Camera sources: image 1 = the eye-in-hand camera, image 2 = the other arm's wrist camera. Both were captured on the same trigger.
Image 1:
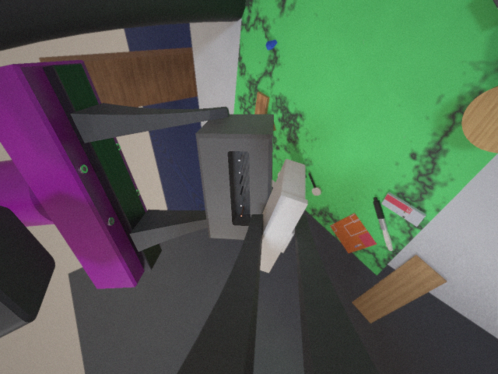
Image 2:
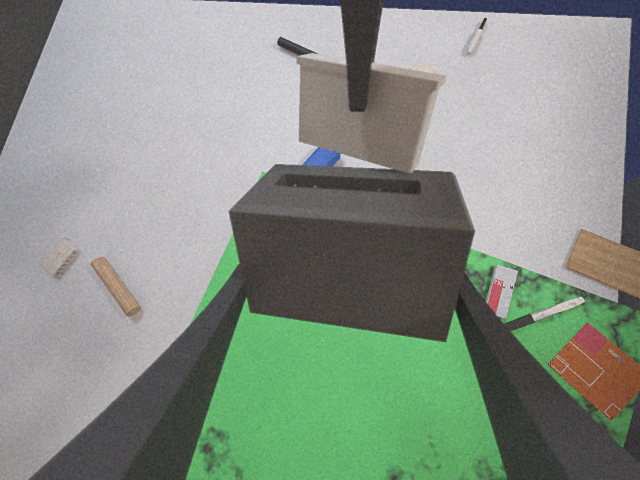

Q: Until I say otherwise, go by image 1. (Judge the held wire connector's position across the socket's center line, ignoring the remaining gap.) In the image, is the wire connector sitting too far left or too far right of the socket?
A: Right

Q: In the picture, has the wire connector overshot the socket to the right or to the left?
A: It has overshot to the right.

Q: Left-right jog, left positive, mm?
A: 18.2 mm

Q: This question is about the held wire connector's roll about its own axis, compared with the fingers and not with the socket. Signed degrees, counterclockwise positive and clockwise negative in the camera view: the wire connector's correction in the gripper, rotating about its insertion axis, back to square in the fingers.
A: 19°

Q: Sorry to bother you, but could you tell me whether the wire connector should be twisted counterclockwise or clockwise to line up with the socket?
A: Counterclockwise

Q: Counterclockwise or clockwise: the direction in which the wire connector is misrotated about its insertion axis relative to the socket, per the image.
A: clockwise

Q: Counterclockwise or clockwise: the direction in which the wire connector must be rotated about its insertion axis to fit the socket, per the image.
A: counterclockwise

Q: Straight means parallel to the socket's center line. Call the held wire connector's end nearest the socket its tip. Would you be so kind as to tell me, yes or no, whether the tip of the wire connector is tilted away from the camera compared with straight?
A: No

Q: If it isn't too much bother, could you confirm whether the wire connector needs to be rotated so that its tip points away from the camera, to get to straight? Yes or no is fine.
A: Yes

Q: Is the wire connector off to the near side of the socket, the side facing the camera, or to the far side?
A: near

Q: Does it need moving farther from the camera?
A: Yes.

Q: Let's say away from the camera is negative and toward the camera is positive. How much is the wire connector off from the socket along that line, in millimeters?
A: +1.8 mm

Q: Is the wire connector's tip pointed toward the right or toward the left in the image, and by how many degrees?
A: Toward the right, 4°

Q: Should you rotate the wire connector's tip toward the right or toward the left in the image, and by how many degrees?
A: Toward the left, 4°
